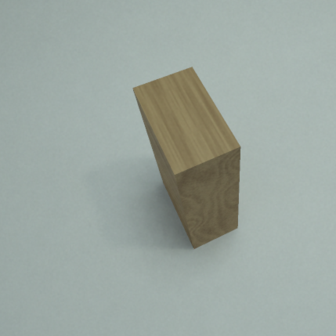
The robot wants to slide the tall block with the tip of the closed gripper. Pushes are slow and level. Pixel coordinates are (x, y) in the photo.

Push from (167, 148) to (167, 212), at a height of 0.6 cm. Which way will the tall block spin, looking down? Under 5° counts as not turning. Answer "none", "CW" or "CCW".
CCW
